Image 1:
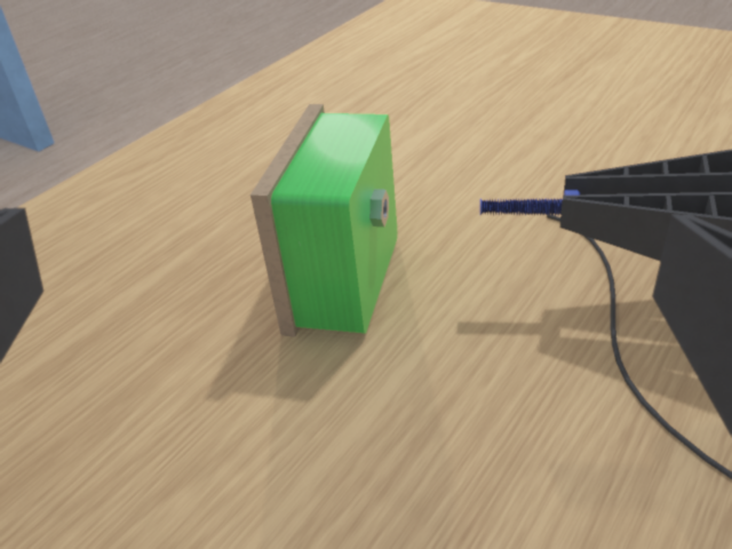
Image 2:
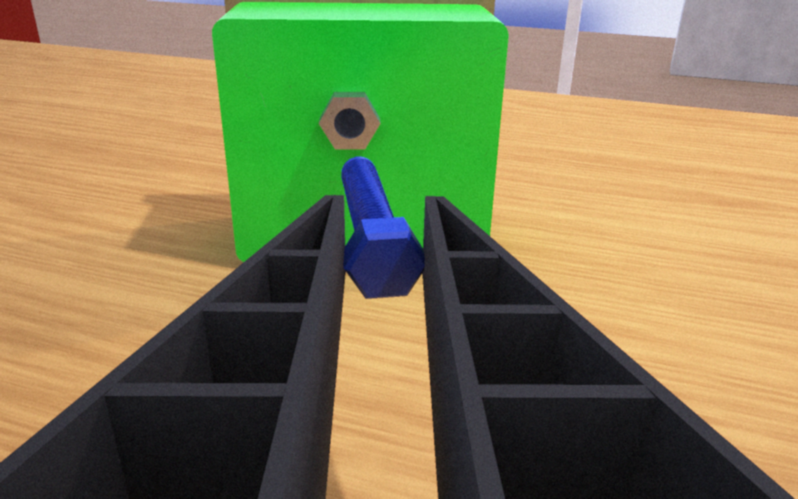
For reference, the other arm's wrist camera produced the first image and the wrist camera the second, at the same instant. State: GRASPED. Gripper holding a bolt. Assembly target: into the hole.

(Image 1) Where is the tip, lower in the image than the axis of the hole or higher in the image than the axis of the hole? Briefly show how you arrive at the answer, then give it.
Tip at (479, 207), hole at (385, 208)
Gap along the axis ≈ 42.8 mm
Pushed straight in, it lands at (386, 202)
Its miss has a component of 6.3 px toward the top of the picture
Scale that way ≈ 2.19 px/mm
Offset = 6.3 / 2.19 = 2.9 mm
Answer: higher
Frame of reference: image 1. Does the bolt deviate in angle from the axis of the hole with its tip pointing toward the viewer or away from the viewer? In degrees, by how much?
toward, 6°
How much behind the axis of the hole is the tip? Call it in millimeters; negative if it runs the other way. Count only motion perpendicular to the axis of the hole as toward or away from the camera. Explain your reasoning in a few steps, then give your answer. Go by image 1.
Image 1: tip at (479, 207), hole at (385, 208)
Image 2: tip at (358, 172), hole at (349, 123)
Let g be the gap along the axis, d the offset away from image 1's camera, and s the offset downward in image 1
s ≈ -2.9 mm
In image 1 it looks 42.0 mm out along the axis: 0.98 g + 0.21 d = 42.0
In image 2 it looks 2.3 mm across the axis (right is positive): 0.86 d - 0.51 s = 2.3
Solving: g = 42.7 mm, d = 1.0 mm
Answer: 1.0
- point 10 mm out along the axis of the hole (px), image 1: (406, 209)
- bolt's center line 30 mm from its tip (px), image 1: (549, 206)
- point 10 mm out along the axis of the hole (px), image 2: (349, 134)
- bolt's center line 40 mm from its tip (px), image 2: (385, 260)
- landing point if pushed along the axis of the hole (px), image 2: (358, 117)
